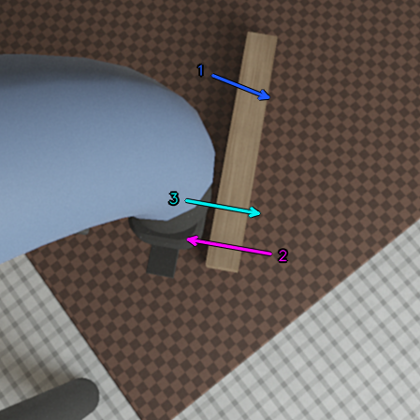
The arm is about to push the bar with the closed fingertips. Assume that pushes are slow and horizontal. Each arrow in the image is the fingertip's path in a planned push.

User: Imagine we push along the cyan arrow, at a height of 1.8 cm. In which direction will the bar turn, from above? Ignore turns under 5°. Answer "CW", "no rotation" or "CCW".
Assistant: CCW
